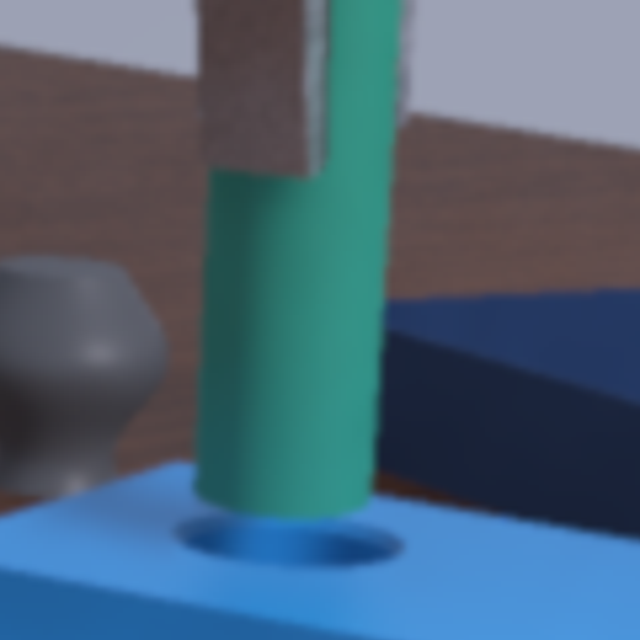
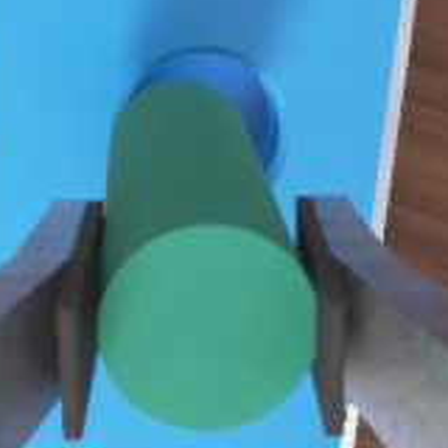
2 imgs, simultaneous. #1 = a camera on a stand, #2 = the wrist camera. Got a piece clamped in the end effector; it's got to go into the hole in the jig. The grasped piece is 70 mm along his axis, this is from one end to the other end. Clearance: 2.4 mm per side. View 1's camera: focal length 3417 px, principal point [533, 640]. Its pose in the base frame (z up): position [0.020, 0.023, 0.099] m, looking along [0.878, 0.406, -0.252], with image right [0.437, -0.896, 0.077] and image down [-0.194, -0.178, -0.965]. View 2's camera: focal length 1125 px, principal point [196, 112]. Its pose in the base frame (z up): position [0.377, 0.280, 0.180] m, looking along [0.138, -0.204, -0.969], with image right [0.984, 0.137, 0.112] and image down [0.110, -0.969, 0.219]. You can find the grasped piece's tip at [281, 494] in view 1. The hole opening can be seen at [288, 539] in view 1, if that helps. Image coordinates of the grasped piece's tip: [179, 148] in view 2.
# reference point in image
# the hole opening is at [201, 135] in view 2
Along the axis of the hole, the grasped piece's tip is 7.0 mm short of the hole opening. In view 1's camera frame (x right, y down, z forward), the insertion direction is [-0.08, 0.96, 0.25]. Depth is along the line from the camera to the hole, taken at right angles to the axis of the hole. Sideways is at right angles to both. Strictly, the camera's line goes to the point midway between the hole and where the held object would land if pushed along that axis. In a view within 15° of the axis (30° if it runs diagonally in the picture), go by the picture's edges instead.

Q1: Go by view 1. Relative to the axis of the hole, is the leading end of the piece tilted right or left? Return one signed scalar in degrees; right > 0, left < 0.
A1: 0

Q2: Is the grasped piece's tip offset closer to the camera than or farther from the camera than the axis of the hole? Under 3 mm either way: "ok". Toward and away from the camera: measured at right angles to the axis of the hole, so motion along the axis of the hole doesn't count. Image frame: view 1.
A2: Closer

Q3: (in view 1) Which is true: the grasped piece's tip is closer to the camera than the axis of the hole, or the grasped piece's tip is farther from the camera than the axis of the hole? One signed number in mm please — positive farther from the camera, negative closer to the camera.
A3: -4

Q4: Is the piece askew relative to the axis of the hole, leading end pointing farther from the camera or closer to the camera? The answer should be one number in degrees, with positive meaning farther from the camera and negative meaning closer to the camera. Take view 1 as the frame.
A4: 3

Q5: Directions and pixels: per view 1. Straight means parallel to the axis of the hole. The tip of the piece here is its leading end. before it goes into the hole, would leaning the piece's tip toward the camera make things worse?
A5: no

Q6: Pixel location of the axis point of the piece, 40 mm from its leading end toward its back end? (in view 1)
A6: [298, 190]

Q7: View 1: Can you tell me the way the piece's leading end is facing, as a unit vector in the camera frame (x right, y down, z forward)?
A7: [-0.08, 0.95, 0.31]

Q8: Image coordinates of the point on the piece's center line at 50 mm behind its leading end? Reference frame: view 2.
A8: [197, 259]

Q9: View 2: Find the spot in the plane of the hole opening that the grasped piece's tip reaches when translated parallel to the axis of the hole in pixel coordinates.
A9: [175, 138]

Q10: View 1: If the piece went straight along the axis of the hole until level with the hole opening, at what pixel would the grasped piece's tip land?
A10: [278, 546]
